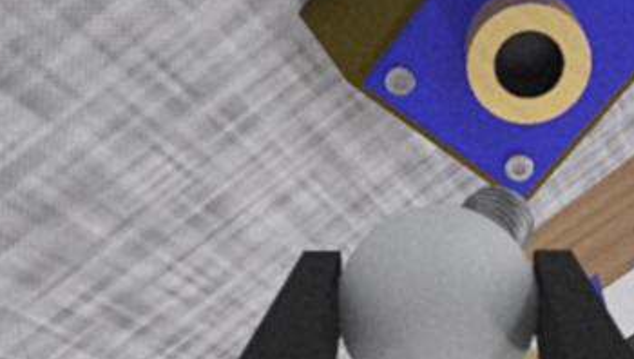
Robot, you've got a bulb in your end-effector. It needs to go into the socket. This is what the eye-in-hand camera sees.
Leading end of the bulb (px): [498, 219]
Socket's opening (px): [529, 65]
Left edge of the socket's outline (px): [494, 72]
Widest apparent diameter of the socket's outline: 72 px
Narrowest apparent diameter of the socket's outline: 68 px
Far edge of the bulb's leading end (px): [505, 252]
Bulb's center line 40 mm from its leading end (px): [401, 356]
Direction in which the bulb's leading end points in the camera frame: [0.34, -0.41, 0.85]
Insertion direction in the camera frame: [-0.01, -0.43, 0.90]
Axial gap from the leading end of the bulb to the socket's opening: 42.1 mm
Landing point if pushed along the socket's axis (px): [486, 124]
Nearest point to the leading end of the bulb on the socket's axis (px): [552, 148]
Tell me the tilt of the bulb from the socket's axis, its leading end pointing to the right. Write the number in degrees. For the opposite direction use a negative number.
20
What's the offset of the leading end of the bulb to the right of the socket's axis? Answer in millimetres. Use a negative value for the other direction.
-10.1
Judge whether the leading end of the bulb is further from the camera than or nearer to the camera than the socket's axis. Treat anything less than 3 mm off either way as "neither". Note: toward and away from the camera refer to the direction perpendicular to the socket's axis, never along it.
Further
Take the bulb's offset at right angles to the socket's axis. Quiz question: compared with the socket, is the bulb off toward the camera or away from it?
Away from it
